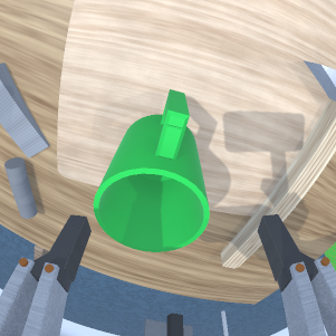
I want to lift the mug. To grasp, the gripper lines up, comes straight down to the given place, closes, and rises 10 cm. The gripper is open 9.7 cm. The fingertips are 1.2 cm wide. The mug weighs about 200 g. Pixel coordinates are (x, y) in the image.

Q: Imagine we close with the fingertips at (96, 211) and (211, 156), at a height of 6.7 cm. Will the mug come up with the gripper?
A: Yes.
